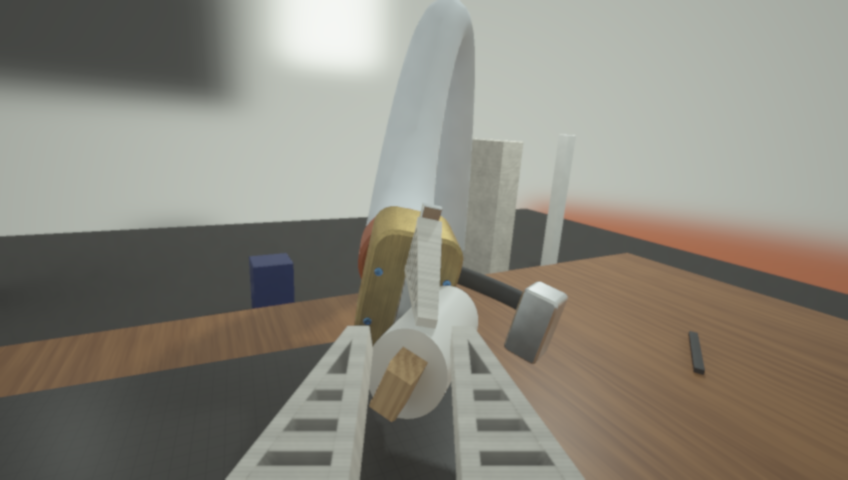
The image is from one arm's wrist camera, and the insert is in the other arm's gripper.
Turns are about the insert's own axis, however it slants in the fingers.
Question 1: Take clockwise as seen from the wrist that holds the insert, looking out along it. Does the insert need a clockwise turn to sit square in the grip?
yes
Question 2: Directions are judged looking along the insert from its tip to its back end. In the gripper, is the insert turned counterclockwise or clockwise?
clockwise
